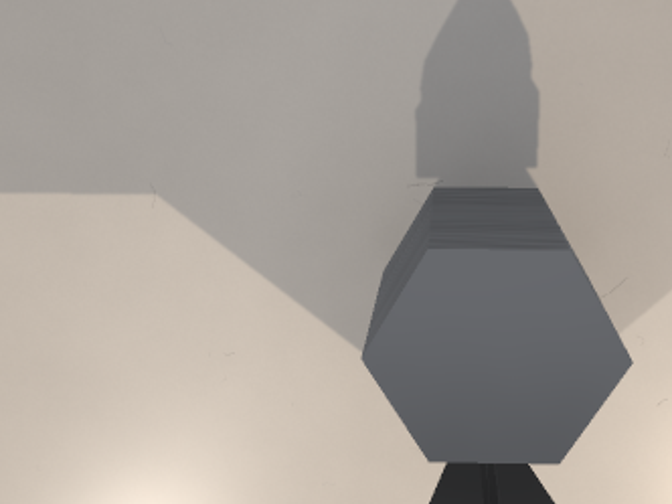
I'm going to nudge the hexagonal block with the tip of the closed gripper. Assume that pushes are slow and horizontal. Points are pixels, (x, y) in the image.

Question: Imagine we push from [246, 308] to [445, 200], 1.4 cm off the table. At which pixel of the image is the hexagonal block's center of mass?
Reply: [489, 310]

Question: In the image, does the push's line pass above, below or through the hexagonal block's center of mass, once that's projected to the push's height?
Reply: Above it

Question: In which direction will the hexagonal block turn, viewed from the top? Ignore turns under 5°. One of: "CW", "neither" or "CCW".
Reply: CW
